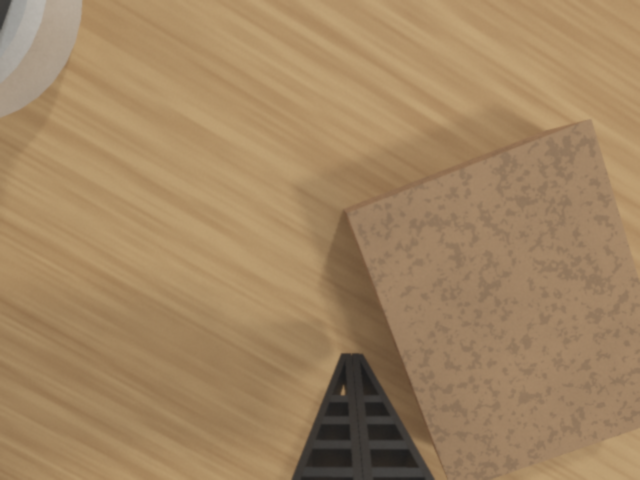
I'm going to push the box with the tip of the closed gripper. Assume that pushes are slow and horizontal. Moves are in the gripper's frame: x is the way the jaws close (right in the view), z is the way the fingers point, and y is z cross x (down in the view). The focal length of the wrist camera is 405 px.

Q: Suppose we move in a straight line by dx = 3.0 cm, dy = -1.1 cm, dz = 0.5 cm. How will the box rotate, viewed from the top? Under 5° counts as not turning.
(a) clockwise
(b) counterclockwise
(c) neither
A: c

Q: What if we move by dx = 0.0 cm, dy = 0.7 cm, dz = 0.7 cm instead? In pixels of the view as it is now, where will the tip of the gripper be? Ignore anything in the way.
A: [349, 362]

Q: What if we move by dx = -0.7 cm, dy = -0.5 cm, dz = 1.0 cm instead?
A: [330, 332]

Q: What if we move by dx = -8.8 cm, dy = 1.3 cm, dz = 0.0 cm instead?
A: [105, 388]
